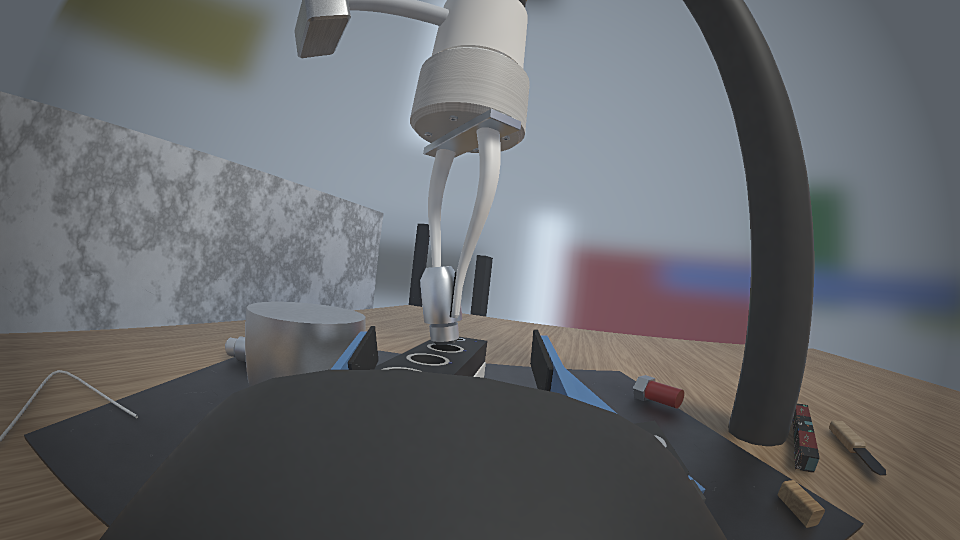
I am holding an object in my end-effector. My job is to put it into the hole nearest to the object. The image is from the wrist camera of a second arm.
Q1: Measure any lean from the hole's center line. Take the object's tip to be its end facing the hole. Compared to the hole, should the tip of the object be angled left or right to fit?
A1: Left.

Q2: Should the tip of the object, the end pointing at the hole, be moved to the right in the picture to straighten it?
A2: No

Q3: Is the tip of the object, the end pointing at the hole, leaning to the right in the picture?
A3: Yes
